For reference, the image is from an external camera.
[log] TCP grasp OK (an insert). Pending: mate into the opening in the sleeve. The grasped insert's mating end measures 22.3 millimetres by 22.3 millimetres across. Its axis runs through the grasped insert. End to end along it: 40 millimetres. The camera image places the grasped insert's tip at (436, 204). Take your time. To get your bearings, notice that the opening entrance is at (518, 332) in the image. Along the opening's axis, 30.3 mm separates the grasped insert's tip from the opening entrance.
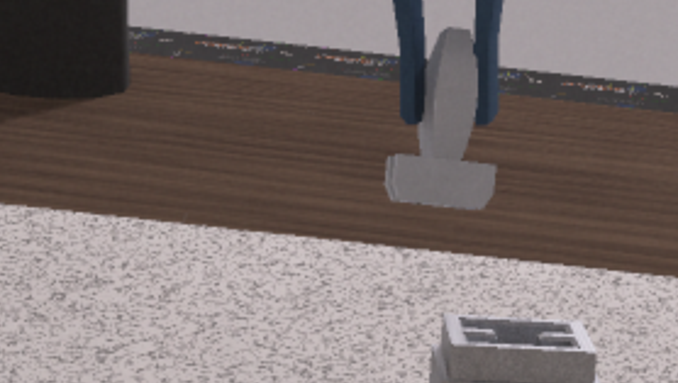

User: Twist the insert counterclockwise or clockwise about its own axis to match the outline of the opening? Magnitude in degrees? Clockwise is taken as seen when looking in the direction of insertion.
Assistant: clockwise, 3°
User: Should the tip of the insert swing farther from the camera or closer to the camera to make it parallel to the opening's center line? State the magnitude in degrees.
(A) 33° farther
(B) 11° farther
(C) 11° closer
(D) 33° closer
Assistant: B
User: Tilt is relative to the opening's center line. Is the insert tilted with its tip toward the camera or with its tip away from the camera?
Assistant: It's tilted 11° with its tip toward the camera.
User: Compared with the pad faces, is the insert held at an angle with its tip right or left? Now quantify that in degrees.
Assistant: left, 4°
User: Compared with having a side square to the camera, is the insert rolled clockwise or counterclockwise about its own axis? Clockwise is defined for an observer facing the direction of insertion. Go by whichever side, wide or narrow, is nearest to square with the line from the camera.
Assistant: counterclockwise
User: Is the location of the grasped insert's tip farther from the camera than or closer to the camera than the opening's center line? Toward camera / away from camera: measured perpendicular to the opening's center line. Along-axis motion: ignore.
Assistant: closer
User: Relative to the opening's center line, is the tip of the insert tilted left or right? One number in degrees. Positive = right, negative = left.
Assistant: -2
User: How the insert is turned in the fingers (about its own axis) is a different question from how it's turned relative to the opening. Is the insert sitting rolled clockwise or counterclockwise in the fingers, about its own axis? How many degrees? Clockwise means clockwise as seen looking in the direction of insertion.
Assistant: counterclockwise, 19°
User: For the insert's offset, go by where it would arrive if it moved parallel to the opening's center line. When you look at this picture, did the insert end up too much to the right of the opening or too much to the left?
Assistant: left
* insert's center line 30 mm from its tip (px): (450, 73)
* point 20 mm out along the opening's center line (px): (524, 248)
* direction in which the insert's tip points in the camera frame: [-0.11, 0.99, 0.03]
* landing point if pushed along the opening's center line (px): (427, 334)
